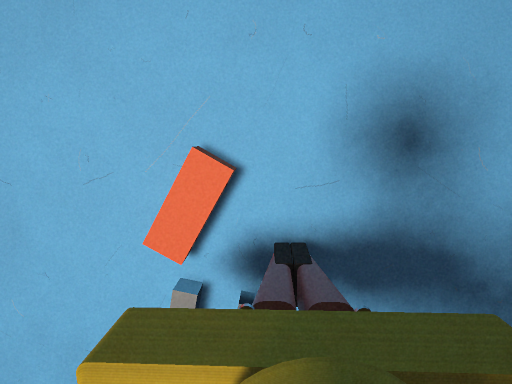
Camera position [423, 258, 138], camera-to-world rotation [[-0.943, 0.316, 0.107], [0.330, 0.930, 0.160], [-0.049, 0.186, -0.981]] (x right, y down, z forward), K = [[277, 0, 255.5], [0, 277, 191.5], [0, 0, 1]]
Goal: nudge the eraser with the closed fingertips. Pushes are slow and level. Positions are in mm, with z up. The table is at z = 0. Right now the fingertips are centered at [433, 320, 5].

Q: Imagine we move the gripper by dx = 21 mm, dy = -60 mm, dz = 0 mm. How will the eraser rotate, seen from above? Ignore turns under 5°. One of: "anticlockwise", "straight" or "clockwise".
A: anticlockwise
